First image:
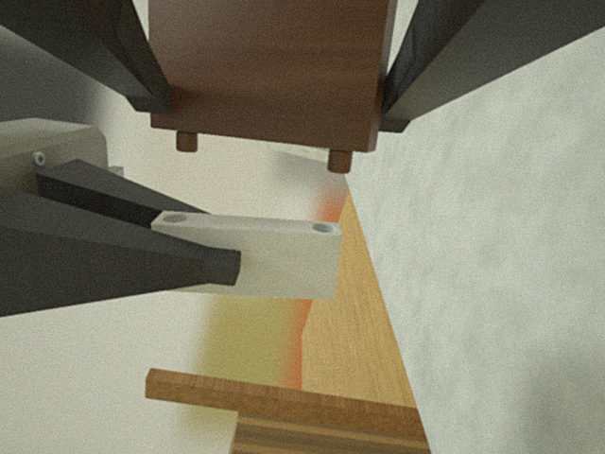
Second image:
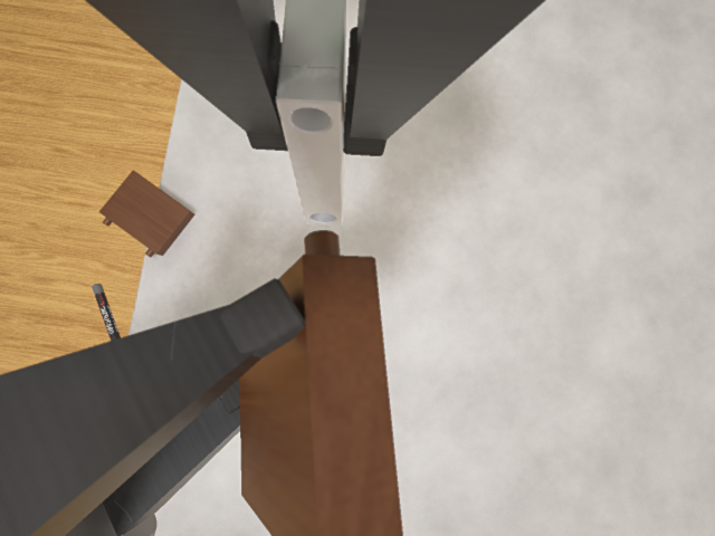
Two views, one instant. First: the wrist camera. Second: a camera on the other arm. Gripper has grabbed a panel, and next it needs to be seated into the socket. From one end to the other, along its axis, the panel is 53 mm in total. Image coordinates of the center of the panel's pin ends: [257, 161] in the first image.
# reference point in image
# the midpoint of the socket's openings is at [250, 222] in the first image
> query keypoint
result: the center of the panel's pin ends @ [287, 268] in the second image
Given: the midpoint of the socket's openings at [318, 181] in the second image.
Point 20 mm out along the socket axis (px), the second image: [313, 261]
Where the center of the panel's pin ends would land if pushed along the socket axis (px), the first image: [254, 230]
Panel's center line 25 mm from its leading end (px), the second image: [292, 380]
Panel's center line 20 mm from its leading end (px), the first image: [261, 86]
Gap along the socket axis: 21.3 mm
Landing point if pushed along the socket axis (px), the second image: [293, 184]

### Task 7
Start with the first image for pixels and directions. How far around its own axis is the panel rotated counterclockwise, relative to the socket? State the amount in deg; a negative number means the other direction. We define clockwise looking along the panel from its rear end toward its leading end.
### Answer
-22

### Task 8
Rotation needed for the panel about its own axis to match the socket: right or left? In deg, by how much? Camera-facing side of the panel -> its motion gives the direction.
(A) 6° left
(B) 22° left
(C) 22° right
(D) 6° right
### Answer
C

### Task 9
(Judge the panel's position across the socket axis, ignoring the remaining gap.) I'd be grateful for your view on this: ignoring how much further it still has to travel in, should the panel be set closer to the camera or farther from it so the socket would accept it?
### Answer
farther

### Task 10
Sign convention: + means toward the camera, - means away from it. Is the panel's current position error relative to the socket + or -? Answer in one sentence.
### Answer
The error is +.

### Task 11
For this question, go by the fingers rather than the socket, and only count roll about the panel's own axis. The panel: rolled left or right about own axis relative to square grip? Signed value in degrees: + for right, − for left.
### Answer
-22

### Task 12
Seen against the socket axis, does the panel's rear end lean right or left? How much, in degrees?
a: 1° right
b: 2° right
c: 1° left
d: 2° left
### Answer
b
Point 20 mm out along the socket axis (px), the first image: [251, 160]

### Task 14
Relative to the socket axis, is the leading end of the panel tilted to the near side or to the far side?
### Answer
Near side

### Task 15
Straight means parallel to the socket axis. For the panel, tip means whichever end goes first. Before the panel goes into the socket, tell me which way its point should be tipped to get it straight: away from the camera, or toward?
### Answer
Away

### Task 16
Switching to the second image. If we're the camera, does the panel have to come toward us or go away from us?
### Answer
toward us
